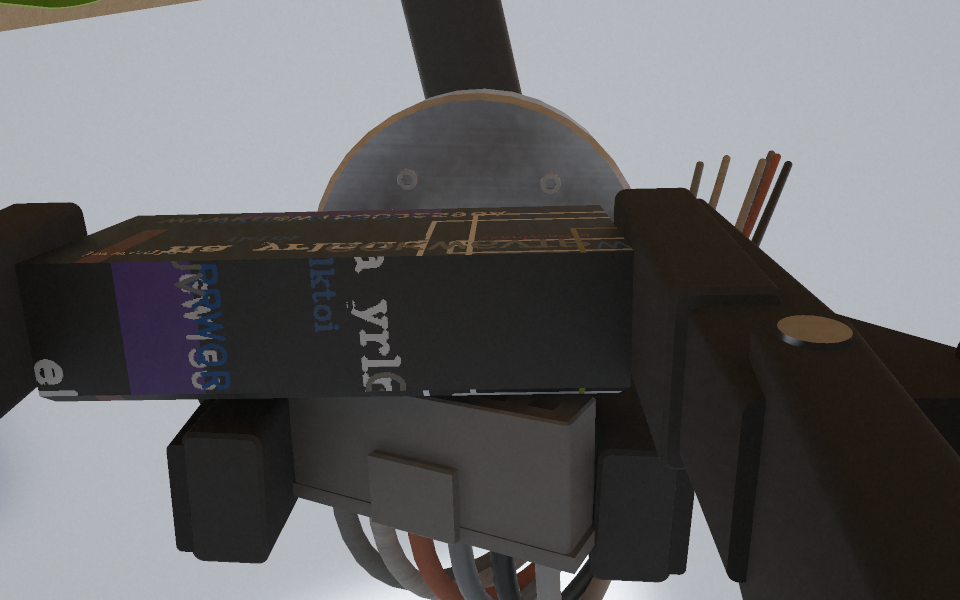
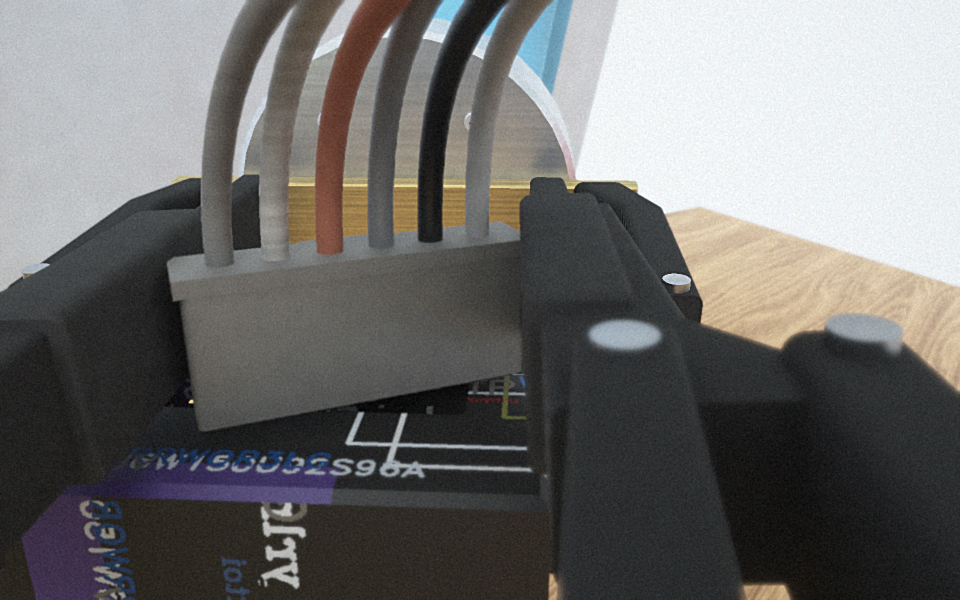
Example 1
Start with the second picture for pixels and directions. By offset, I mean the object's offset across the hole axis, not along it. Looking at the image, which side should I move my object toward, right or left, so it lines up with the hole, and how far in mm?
Left, 6.7 mm
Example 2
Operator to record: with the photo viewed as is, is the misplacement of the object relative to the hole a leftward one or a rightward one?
Rightward
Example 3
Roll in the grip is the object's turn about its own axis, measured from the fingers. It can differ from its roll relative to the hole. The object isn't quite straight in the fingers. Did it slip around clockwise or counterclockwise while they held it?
It slipped around counterclockwise, 25 degrees.
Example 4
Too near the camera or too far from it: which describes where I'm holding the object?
Too near the camera.
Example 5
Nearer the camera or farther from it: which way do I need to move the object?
Farther from it.
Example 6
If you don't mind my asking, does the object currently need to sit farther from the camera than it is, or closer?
farther
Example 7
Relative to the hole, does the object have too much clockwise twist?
No.
